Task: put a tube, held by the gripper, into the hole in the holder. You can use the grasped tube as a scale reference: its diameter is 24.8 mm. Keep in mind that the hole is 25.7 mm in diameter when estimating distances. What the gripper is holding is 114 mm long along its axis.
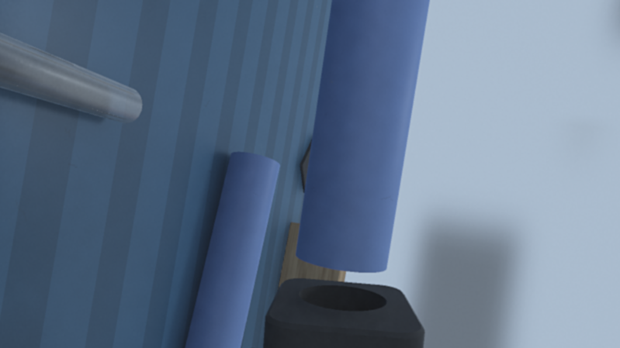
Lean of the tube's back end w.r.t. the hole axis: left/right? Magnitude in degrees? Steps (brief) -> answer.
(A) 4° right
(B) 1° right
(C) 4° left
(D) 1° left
Leading end at (341, 260)
50 mm back along its center line: (369, 73)
If it were straight, that would be at (357, 72)
The difference has a component of 12.4 px right
At about 3.84 px/mm, that's 12.4 / 3.84 = 3.2 mm
Its back end leans asin(3.2 / 50) = 4° that way, so its leading end points left
=> A
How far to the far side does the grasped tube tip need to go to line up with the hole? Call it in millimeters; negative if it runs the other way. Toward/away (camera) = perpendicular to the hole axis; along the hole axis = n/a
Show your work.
Leading end at (341, 260), hole at (342, 296)
Gap along the axis ≈ 12.4 mm
Pushed straight in, it lands at (337, 305)
Its miss has a component of 8.9 px to the near side
Scale that way ≈ 1.02 px/mm
Offset = 8.9 / 1.02 = 8.7 mm
=> +8.7
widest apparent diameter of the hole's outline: 88 px
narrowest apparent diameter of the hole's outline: 25 px
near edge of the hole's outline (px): (341, 310)
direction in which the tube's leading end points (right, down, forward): [-0.15, 0.99, 0.08]
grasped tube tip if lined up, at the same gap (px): (346, 255)
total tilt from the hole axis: 4°
